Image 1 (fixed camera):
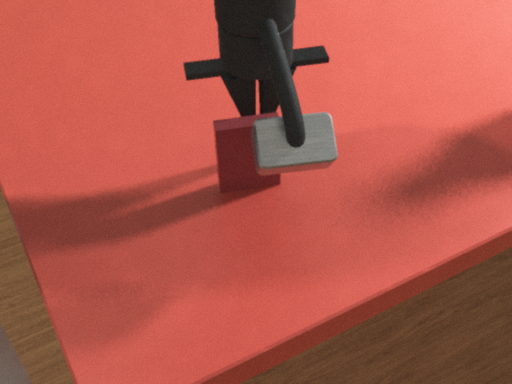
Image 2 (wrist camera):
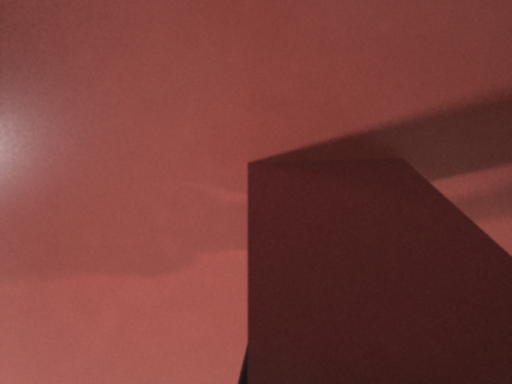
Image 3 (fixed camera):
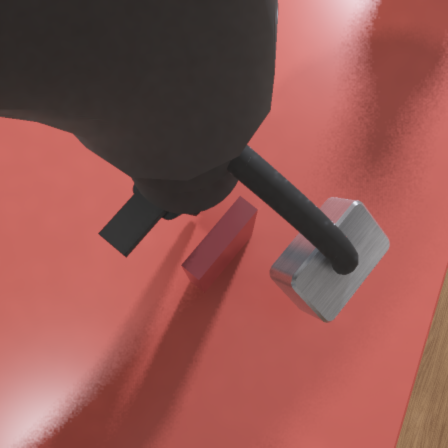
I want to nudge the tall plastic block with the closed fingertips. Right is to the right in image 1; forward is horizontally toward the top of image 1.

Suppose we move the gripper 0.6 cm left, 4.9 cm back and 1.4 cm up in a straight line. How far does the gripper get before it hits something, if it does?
About 2.2 cm
